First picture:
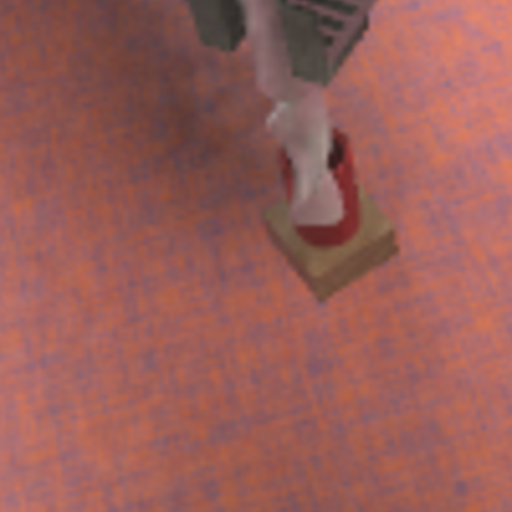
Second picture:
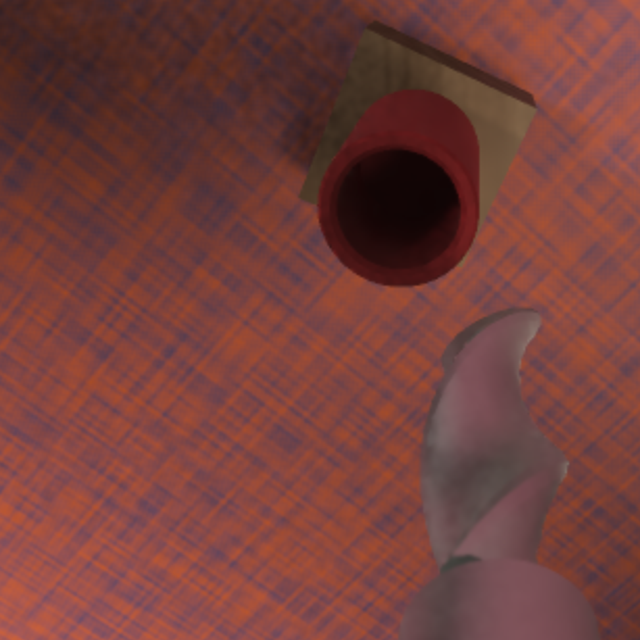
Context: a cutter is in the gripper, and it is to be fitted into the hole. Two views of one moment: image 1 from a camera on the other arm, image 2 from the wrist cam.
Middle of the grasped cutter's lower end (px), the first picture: (316, 215)
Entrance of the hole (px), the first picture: (314, 152)
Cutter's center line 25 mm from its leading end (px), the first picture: (303, 149)
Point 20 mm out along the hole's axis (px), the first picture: (304, 99)
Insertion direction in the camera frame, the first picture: [0.01, 0.46, 0.89]
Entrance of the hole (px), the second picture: (398, 212)
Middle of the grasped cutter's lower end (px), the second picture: (490, 340)
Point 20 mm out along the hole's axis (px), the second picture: (379, 276)
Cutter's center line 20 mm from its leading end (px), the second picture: (493, 425)
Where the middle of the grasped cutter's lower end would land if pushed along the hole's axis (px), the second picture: (490, 339)
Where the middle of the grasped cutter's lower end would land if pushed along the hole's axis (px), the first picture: (316, 215)
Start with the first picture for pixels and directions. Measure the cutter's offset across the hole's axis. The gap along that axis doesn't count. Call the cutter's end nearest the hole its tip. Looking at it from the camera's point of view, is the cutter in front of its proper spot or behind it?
front
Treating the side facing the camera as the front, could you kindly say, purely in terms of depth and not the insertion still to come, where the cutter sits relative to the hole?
In front of it
